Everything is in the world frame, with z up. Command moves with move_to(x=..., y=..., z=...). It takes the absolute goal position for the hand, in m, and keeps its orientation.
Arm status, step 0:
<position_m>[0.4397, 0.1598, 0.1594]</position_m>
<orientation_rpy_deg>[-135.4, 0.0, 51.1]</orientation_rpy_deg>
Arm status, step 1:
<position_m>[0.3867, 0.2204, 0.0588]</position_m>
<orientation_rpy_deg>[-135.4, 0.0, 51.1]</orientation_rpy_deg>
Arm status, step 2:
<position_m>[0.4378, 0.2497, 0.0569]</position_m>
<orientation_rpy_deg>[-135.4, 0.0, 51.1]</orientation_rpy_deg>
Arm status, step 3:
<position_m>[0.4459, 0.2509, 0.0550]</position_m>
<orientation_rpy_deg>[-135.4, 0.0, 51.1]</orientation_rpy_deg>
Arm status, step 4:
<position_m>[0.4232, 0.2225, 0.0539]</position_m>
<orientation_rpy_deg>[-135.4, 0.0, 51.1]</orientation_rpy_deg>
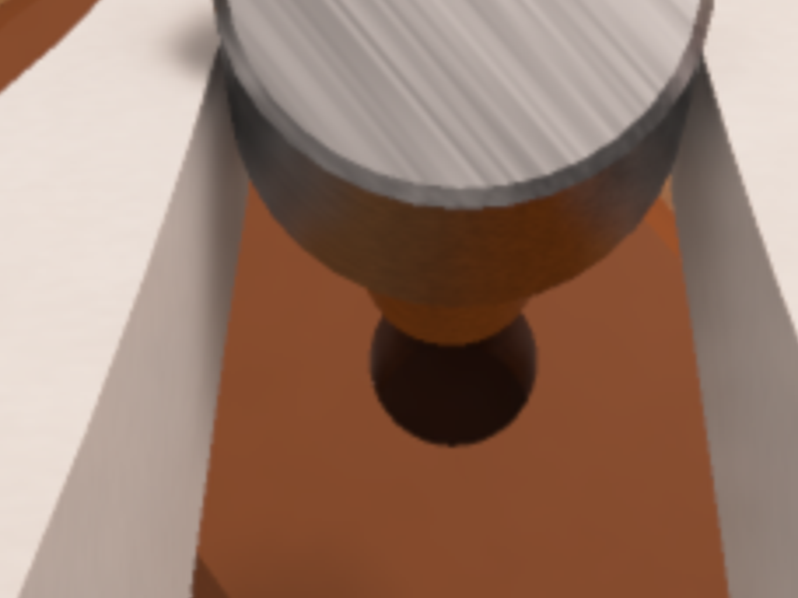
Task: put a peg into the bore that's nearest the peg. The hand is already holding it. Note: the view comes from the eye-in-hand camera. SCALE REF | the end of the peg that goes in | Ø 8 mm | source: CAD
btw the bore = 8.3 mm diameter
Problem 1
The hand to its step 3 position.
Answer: move_to(x=0.4459, y=0.2509, z=0.0550)

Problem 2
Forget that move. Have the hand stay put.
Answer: move_to(x=0.4232, y=0.2225, z=0.0539)
